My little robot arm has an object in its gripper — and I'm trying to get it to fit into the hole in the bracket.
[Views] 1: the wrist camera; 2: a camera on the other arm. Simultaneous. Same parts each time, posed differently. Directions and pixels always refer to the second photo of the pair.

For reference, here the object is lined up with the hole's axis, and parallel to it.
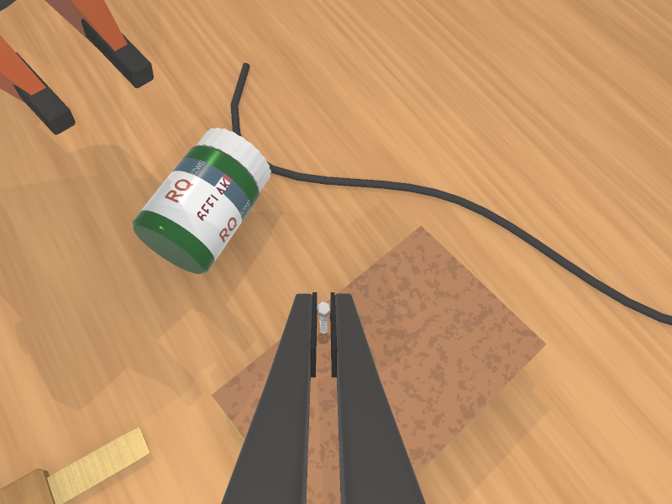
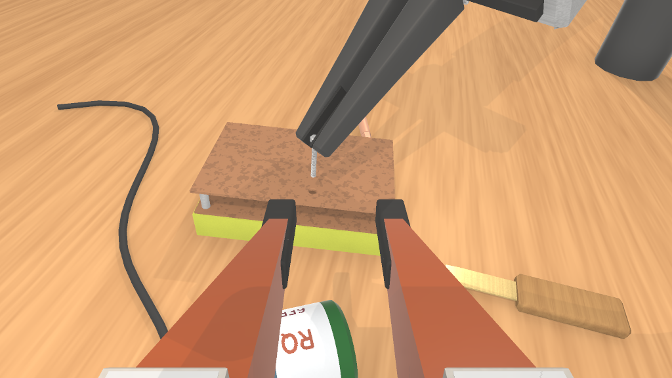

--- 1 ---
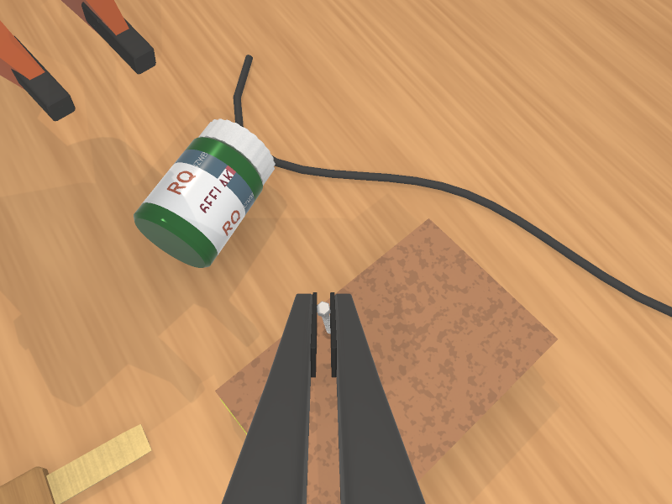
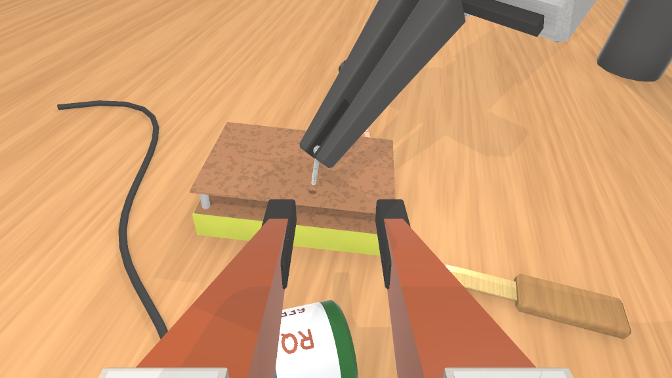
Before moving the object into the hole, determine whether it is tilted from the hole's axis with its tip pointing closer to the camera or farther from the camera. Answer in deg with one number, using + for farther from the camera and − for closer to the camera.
4
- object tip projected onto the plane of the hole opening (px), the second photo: [313, 190]
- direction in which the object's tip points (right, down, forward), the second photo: [-0.14, 0.69, 0.71]

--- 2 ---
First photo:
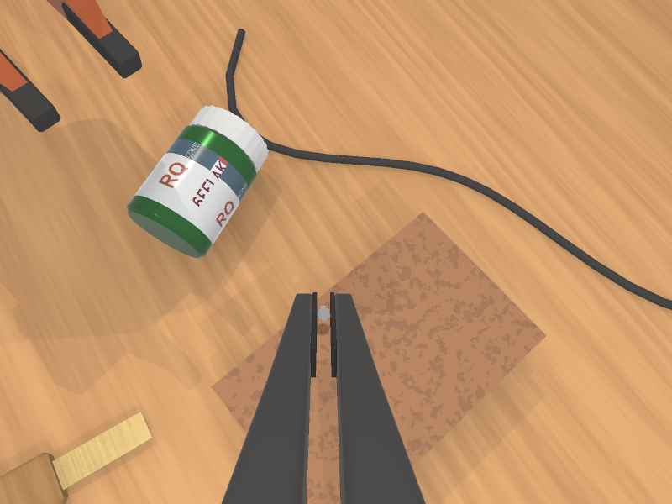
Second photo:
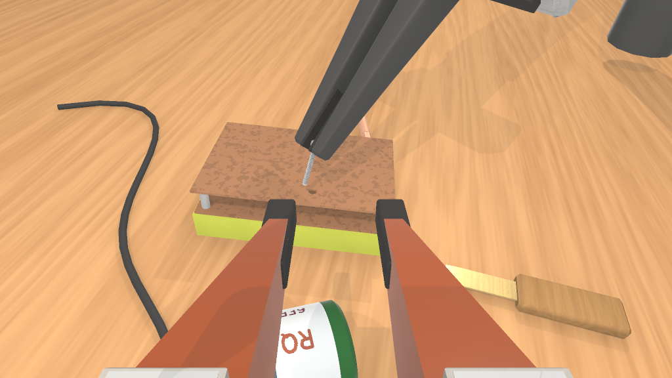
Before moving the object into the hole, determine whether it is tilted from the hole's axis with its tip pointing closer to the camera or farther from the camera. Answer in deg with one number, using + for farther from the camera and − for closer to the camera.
-13
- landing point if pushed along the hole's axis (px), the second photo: [304, 195]
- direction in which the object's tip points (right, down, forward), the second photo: [-0.27, 0.85, 0.46]

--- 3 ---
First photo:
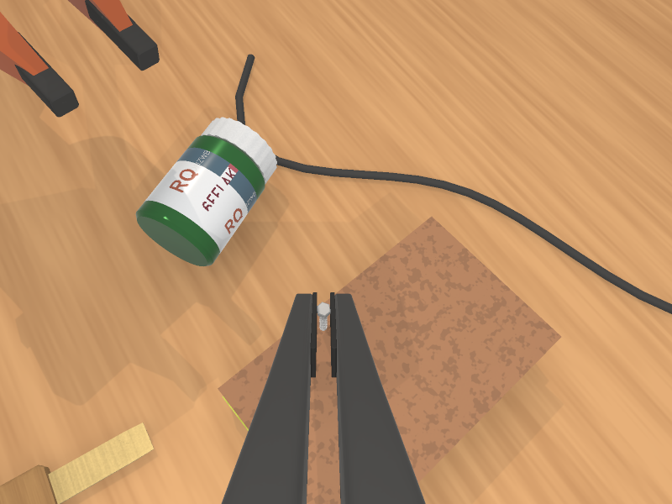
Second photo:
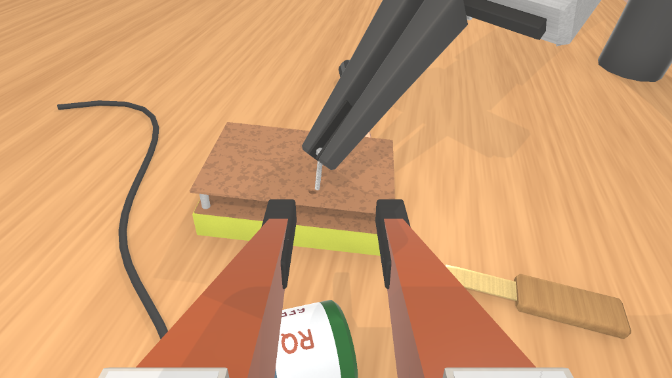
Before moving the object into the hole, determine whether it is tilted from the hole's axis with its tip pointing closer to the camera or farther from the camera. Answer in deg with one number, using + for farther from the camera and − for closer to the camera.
-3
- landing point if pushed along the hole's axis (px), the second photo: [316, 194]
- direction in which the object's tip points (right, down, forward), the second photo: [-0.11, 0.78, 0.62]

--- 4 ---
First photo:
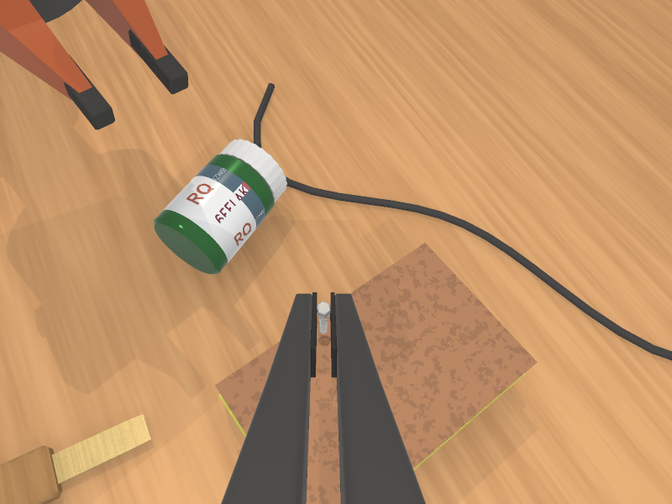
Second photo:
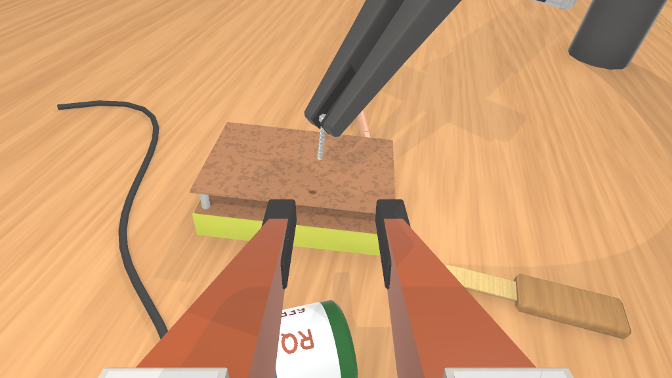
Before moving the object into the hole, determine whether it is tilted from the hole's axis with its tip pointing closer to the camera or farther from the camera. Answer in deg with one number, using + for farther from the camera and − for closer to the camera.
-2
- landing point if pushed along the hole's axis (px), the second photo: [317, 189]
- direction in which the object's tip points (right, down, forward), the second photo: [-0.12, 0.76, 0.63]

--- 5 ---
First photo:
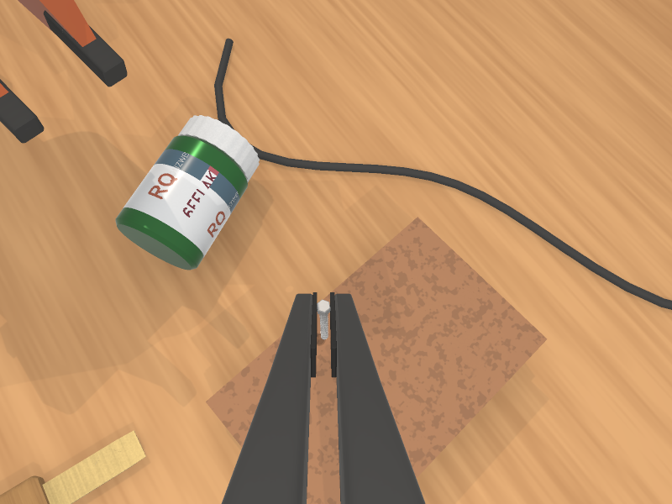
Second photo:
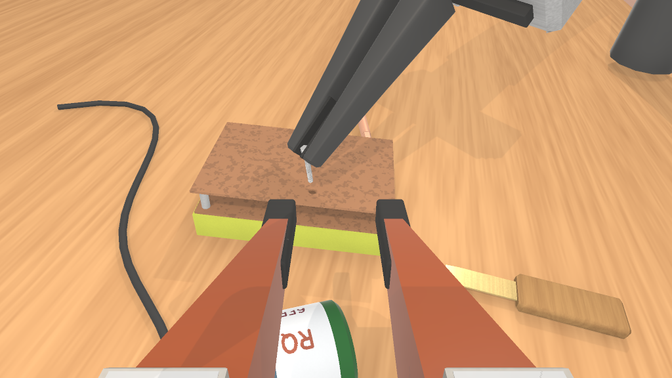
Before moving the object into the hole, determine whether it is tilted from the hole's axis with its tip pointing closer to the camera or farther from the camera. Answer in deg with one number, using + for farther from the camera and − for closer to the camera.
8
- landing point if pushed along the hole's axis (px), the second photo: [310, 189]
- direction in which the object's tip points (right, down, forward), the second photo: [0.06, 0.64, 0.76]
